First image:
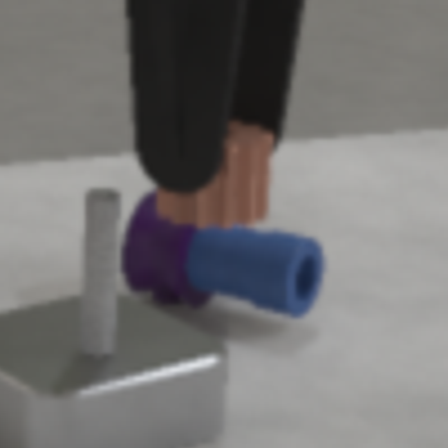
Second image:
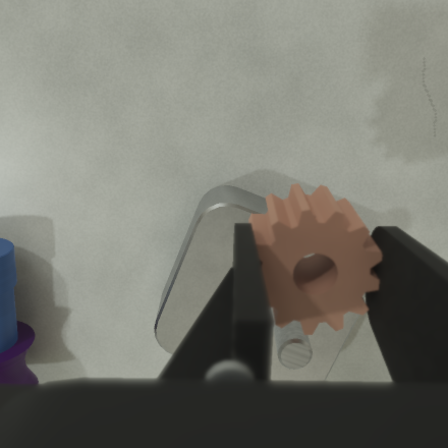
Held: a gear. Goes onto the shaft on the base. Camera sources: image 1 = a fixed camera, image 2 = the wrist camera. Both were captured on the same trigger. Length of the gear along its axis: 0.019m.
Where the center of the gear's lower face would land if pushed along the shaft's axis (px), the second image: [302, 238]

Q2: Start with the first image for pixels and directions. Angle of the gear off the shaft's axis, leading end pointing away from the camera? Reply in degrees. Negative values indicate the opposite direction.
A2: -0.5

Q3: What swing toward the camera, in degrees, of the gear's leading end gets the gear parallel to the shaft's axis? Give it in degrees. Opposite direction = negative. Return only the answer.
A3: -0.5
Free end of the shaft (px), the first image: [103, 191]

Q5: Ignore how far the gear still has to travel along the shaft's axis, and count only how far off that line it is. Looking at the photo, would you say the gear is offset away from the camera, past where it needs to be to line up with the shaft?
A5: No

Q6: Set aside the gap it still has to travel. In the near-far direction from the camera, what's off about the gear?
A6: It's too near the camera.
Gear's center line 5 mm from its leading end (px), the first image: [213, 191]
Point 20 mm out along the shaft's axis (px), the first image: [106, 110]
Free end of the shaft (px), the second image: [295, 355]
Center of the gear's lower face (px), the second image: [303, 239]
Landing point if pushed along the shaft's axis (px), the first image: [212, 216]
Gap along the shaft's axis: 1.0 mm
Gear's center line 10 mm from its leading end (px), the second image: [309, 256]
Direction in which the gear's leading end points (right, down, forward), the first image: [-0.04, 0.99, 0.16]
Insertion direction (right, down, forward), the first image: [-0.04, 0.98, 0.17]
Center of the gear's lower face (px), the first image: [212, 212]
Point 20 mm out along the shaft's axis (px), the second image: [306, 408]
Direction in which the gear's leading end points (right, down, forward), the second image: [-0.01, -0.30, 0.96]
